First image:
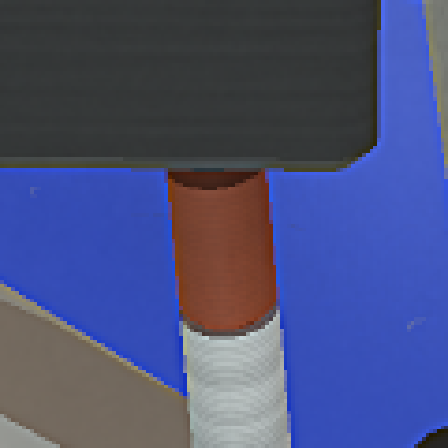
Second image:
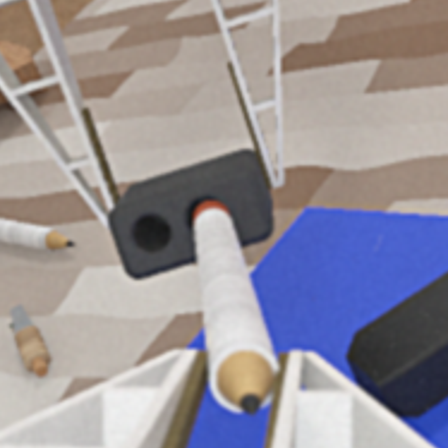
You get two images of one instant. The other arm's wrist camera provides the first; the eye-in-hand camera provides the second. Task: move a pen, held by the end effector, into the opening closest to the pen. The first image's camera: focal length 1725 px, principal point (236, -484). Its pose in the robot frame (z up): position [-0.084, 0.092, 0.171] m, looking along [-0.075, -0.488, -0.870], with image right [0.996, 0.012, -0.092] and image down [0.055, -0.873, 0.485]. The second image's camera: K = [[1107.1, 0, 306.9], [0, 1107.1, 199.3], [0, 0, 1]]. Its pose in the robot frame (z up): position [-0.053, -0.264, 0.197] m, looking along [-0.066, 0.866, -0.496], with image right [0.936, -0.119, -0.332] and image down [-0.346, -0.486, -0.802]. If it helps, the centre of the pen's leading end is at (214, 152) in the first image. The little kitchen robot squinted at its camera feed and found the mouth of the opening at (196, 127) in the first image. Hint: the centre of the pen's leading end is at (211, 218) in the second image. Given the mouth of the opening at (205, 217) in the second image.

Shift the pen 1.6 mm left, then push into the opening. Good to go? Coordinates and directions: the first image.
Not yet. Swing the pen's rear end 4.8° left, pivoting on its leading end. Then make that move, and guide it straight in.
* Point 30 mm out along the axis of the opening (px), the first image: (198, 441)
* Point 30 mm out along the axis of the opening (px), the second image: (198, 242)
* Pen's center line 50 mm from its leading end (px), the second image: (219, 255)
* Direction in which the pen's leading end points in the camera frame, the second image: [-0.12, -0.13, 0.98]
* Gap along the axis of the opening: 2.4 mm
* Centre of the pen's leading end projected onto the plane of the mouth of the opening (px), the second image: (211, 216)
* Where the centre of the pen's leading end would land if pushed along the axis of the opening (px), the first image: (214, 126)
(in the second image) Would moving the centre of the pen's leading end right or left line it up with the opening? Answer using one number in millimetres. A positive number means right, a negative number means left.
-1.6
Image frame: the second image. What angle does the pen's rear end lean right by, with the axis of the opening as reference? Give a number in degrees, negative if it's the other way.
4.5
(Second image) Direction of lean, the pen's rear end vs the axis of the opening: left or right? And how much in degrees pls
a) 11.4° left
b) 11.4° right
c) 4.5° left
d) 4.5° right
d
